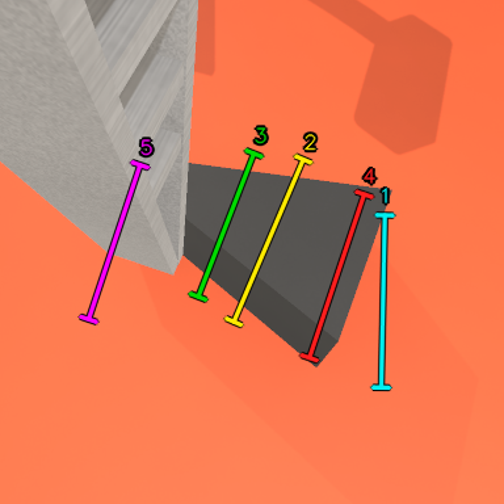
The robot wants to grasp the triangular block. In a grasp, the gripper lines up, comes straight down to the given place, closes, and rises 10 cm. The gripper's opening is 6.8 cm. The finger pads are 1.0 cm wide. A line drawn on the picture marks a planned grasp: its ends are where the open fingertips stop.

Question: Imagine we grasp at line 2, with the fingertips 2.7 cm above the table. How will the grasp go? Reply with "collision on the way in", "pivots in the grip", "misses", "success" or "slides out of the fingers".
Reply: success
